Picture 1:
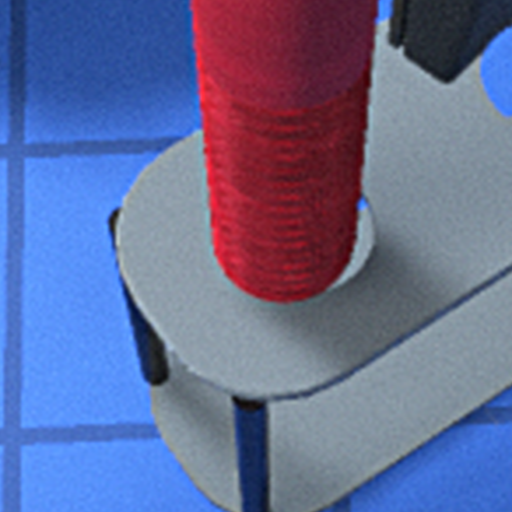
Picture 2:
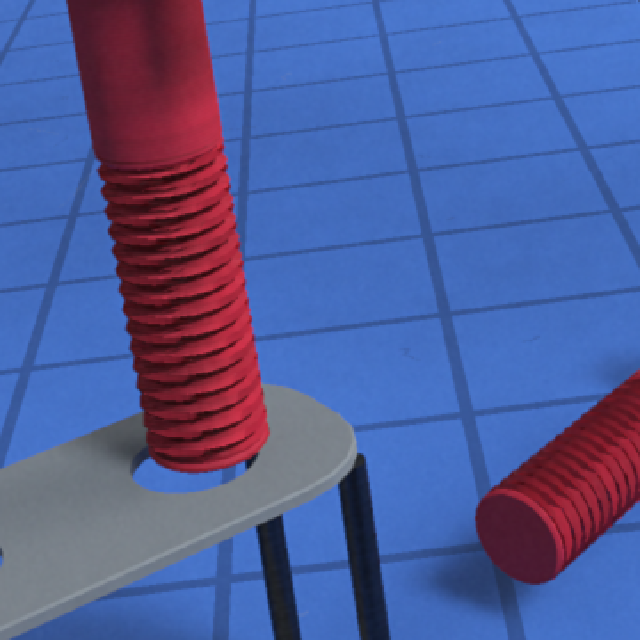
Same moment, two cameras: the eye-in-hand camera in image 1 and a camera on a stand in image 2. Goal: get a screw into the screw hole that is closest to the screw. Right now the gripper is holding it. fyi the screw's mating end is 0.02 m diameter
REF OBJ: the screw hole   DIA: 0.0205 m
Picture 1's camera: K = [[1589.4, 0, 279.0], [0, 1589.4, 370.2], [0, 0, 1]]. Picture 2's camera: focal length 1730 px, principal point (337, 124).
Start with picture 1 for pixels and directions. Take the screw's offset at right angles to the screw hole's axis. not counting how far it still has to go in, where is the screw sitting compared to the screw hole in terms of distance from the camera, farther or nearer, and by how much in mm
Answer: nearer, 3 mm
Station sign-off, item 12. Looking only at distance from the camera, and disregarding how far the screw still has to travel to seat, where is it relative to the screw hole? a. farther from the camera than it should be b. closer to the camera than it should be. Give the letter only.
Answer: b
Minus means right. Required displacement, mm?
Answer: -2 mm
